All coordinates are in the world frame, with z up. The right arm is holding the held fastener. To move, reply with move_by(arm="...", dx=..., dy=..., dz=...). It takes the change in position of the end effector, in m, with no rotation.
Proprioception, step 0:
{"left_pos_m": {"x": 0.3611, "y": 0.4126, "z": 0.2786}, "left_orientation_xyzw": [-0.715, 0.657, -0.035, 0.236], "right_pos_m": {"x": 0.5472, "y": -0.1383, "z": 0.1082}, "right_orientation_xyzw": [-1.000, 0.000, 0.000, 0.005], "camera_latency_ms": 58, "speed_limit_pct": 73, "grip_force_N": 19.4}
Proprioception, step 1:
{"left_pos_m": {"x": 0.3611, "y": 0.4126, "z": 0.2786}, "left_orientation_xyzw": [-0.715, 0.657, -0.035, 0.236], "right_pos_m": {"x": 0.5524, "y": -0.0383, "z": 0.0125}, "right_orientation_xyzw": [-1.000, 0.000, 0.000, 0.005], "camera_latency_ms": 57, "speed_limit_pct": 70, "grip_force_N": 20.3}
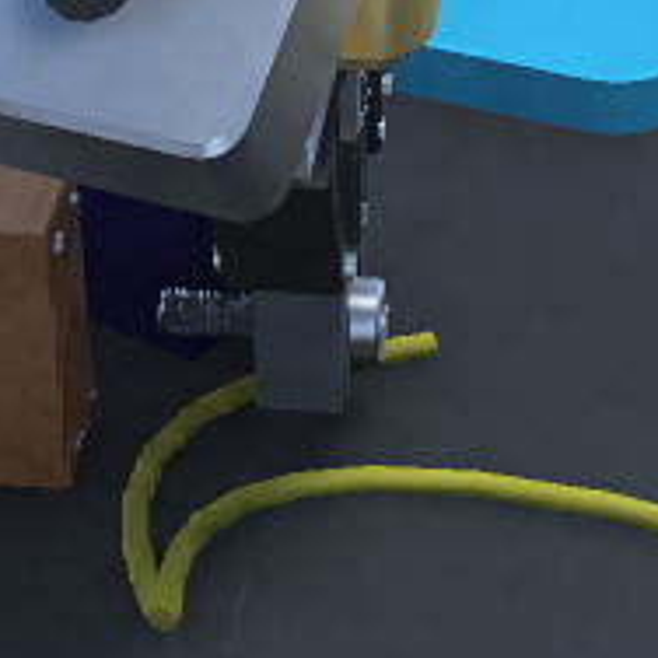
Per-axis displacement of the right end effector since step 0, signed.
{"x": 0.0052, "y": 0.1000, "z": -0.0957}
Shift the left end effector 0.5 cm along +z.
move_by(arm="left", dx=0.0000, dy=0.0000, dz=0.0050)
